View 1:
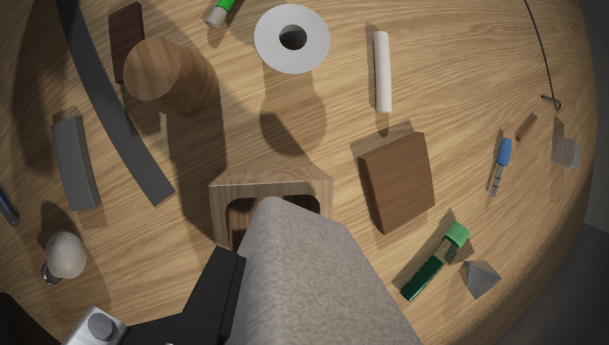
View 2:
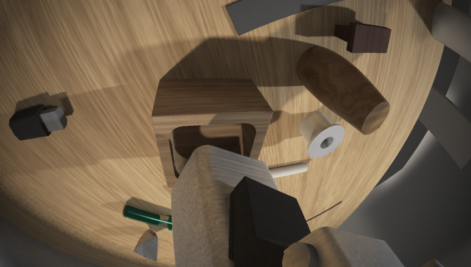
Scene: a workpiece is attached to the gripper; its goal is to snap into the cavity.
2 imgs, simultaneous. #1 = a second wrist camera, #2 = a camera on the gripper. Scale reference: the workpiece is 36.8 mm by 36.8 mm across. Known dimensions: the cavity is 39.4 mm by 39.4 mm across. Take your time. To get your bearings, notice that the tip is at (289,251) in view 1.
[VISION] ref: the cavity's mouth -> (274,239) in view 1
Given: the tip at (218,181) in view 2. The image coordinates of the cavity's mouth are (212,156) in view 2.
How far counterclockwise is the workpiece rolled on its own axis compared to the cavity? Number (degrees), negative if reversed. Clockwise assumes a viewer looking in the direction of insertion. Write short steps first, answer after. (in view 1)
Across its tip, its midline runs from (244,234) to (331,265)
Matched to the cavity, that would run from (241,253) to (336,248)
So it's rolled about 26° clockwise
Final answer: -26
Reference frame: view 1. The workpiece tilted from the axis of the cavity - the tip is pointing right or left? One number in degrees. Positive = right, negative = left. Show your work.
Tip at (289,251)
30 mm back along its center line: (298,307)
If it were straight, that would be at (309,306)
The difference has a component of 10.4 px left
At about 3.61 px/mm, that's 10.4 / 3.61 = 2.9 mm
Its tail end leans asin(2.9 / 30) = 6° that way, so its tip points right
Final answer: 6
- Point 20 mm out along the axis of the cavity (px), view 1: (281,266)
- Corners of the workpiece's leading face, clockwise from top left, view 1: (264,191), (353,228), (310,296), (228,270)
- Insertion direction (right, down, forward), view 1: [-0.23, -0.23, 0.95]
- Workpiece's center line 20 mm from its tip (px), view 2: (227,219)
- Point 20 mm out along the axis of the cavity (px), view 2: (219,191)
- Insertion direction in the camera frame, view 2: [-0.23, -0.66, 0.71]
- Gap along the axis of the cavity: 12.2 mm
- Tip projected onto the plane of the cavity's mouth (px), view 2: (214,161)
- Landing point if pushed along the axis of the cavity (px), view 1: (284,236)
